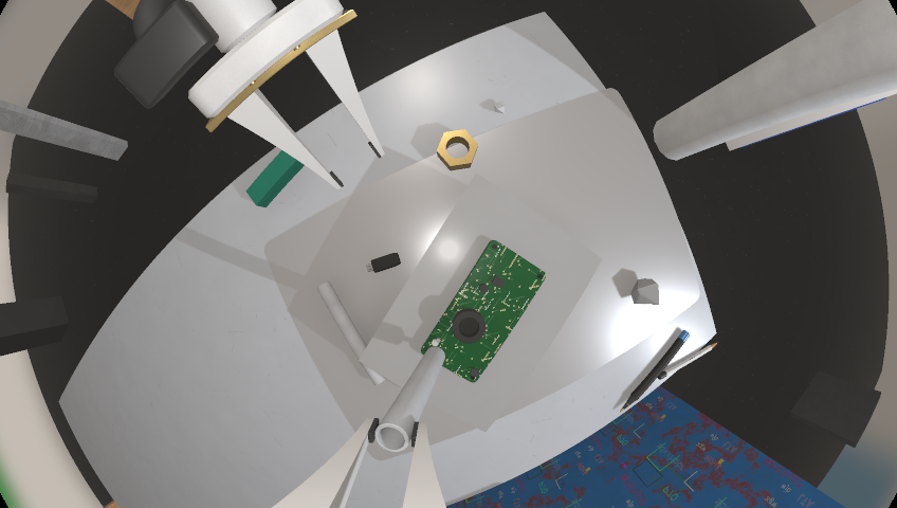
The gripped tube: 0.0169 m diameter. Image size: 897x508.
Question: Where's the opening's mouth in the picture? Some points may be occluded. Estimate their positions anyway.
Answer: [469, 327]

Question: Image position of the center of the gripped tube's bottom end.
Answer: [435, 355]

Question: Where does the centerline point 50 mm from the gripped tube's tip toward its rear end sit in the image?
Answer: [423, 378]

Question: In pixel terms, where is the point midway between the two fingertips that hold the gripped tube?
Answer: [396, 424]

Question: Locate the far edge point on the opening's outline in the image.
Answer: [469, 337]

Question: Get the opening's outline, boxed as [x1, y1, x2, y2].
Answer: [458, 317, 479, 337]

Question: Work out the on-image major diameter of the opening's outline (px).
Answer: 21 px

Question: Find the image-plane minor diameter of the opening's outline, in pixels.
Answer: 20 px

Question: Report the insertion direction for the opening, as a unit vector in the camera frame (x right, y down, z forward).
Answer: [0.00, -0.01, 1.00]

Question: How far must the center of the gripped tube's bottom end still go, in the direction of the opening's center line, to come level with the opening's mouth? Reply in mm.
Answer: Unclear from nearly end-on: about 0 to 15 mm. A look from the side would settle it.

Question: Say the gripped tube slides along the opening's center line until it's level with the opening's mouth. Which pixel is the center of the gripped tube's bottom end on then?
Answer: [435, 354]

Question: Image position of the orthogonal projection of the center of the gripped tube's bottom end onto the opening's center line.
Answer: [469, 328]

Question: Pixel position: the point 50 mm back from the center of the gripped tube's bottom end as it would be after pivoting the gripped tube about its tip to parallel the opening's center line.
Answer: [432, 379]

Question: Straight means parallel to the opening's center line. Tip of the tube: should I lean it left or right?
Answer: Left.

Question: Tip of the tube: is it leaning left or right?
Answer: Right.

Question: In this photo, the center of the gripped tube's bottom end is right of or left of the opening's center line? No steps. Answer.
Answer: Left

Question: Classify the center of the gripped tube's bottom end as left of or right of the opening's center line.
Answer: Left

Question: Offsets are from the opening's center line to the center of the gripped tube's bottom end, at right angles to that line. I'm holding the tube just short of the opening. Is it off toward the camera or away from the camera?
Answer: It's off away from the camera.

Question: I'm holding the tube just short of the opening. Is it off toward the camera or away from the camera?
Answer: It's off away from the camera.
